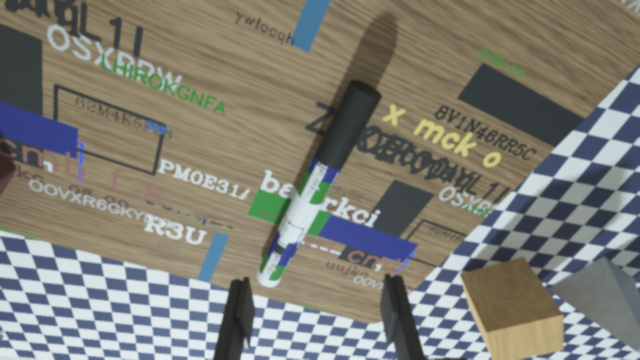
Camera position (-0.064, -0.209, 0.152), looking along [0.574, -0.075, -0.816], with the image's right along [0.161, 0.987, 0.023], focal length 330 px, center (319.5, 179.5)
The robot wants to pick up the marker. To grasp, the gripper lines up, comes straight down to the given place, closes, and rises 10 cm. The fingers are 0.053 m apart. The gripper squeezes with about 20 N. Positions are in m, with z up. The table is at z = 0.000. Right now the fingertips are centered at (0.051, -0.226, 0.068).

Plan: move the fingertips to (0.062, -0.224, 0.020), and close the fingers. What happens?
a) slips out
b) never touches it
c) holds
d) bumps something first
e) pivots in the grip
b
